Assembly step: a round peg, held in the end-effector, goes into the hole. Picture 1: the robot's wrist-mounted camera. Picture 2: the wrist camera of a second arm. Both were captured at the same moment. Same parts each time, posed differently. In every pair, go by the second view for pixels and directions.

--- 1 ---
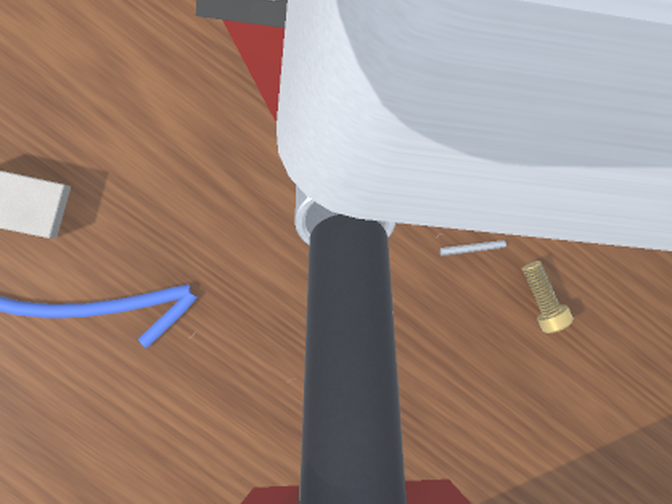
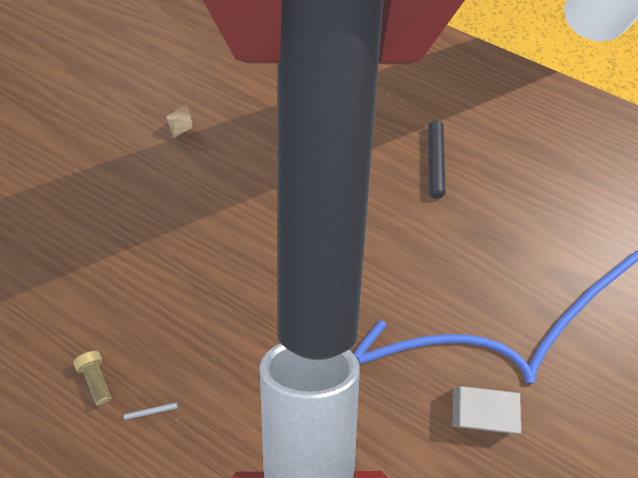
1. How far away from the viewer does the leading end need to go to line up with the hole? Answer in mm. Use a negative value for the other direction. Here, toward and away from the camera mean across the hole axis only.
8.1

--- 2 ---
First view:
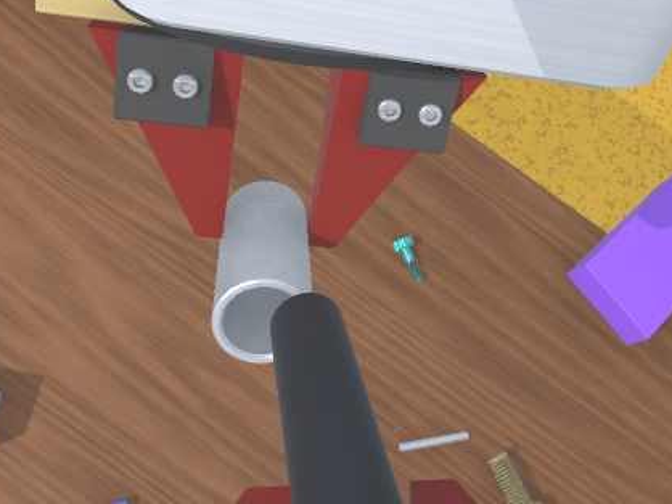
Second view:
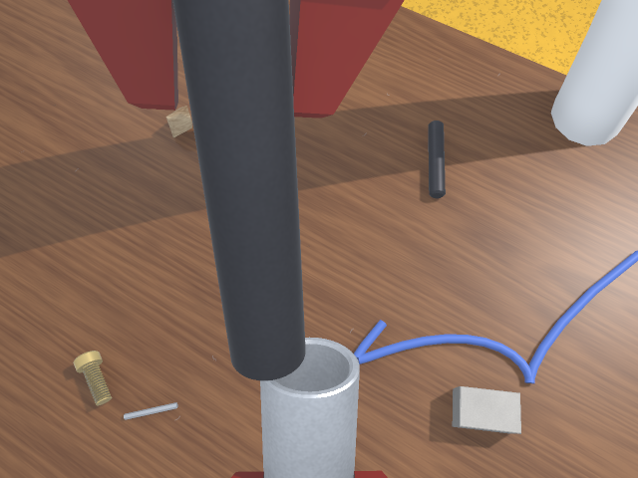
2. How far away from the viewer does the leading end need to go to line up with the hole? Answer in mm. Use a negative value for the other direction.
3.2

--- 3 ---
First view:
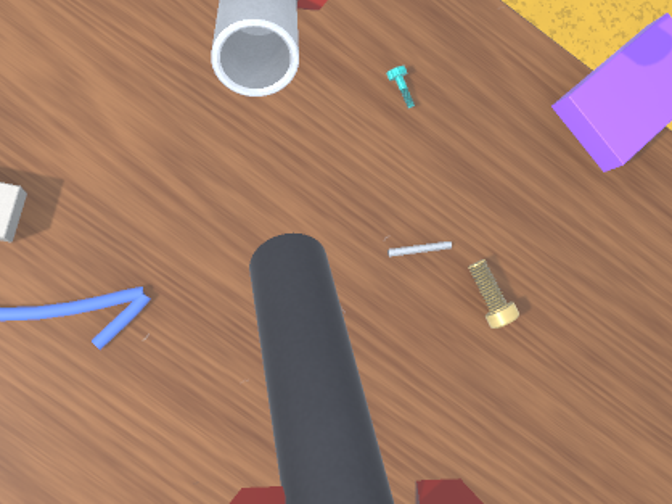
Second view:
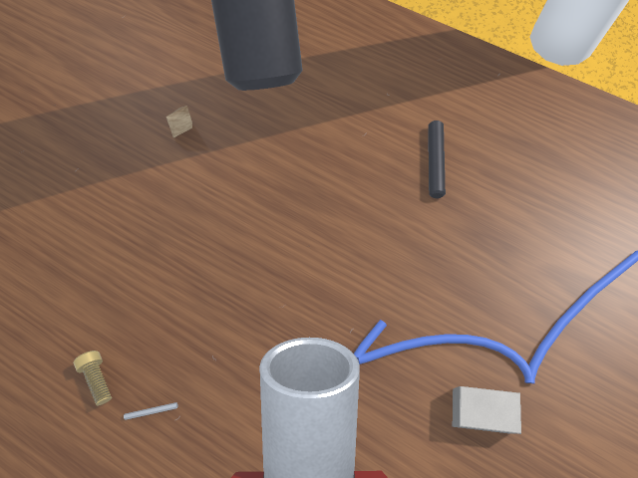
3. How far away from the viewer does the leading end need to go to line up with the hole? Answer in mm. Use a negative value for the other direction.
-11.7

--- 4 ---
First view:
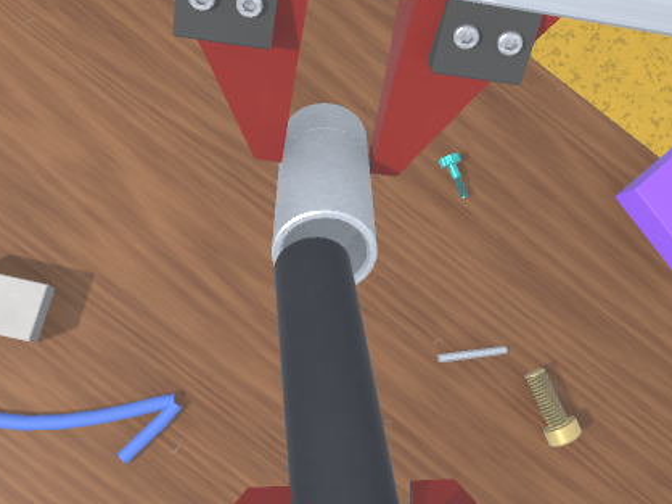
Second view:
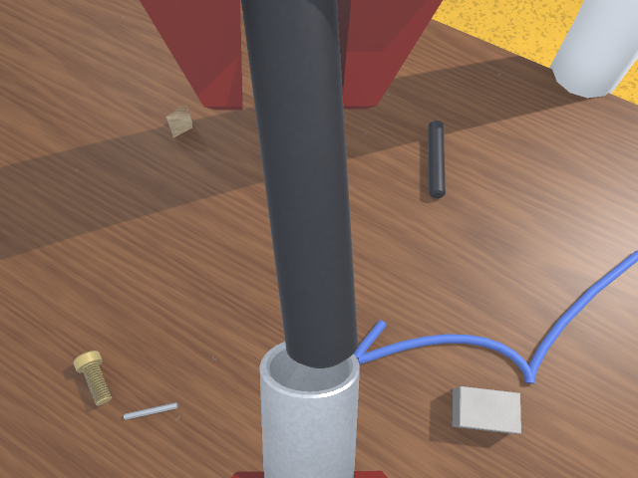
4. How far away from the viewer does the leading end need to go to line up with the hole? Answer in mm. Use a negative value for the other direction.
0.6

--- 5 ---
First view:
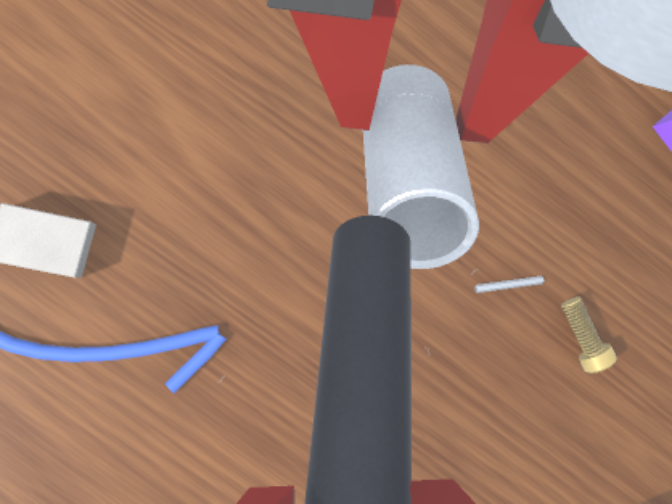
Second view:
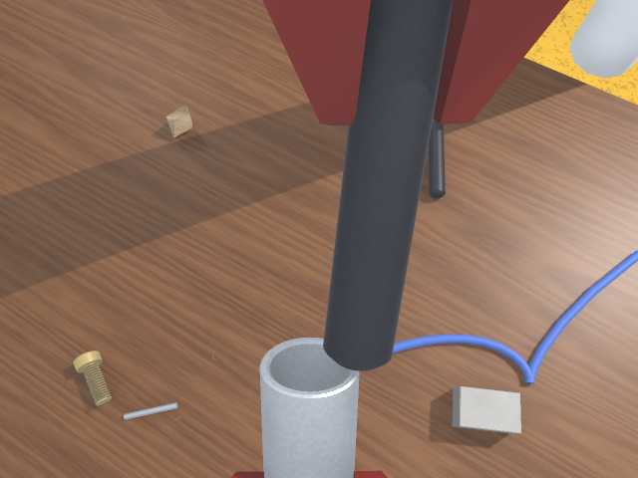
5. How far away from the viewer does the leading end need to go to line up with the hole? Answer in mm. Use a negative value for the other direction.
-2.2
